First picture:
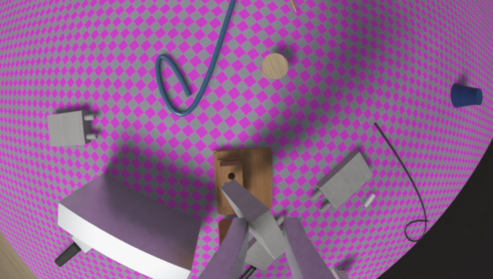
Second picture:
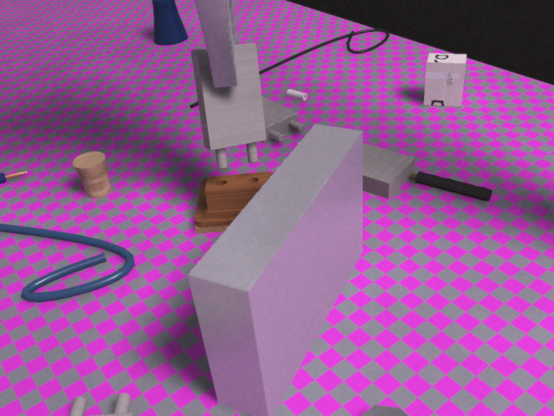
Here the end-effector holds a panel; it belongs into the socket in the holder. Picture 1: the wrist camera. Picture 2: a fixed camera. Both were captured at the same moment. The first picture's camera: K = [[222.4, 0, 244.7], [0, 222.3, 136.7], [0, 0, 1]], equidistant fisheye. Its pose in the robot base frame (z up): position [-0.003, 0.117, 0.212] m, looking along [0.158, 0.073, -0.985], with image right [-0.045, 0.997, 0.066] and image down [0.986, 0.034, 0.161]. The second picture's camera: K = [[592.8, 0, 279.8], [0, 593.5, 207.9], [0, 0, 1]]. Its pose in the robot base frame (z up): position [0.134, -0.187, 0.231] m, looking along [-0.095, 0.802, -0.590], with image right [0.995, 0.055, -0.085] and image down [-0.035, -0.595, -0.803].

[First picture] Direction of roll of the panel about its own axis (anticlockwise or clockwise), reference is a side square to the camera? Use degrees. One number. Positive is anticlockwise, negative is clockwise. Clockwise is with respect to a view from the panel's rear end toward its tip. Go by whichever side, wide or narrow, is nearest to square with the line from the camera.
-11

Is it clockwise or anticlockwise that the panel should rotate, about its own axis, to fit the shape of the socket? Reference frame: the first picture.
Clockwise

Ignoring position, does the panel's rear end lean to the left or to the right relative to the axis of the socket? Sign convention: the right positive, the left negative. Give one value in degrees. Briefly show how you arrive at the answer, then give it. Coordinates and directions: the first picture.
Tip at (231, 194)
50 mm back along its center line: (257, 221)
If it were straight, that would be at (238, 225)
The difference has a component of 19.4 px to the right
At about 1.54 px/mm, that's 19.4 / 1.54 = 12.6 mm
Its rear end leans asin(12.6 / 50) = 15° that way, so its tip points to the left
=> 15

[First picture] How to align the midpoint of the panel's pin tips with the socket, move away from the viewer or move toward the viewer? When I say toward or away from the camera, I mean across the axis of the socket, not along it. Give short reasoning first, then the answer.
The first picture: tip at (231, 194), socket at (232, 186)
The second picture: tip at (238, 165), socket at (237, 181)
Let g be the gap along the axis, d the offset away from the first picture's camera, and s the offset to the right in the first picture
s ≈ -1.9 mm
In the first picture it looks 6.4 mm out along the axis: 0.38 g + 0.93 d + 0.01 s = 6.4
In the second picture it looks 9.9 mm out along the axis: 0.88 g + 0.01 d + 0.48 s = 9.9
Solving: g = 12.3 mm, d = 1.9 mm
=> Toward

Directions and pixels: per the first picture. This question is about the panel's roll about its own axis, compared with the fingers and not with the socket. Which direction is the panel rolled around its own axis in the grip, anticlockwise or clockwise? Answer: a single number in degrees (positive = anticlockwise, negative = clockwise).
25
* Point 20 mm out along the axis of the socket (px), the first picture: (234, 195)
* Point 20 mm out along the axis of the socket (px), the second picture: (233, 153)
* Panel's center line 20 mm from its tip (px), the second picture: (234, 133)
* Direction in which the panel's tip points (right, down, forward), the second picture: [0.10, 0.95, 0.30]
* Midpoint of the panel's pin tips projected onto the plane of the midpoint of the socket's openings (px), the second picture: (240, 182)
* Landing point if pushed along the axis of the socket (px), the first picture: (230, 189)
